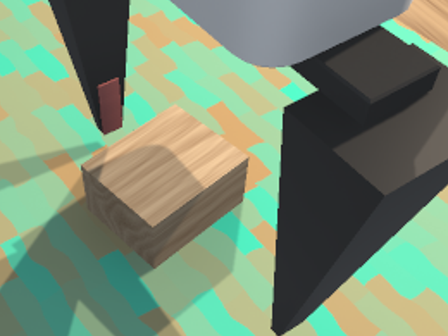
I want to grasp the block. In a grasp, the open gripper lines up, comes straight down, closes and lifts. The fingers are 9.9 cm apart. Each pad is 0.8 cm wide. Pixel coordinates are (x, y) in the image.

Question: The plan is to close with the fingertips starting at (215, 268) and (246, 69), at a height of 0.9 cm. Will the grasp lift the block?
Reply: No
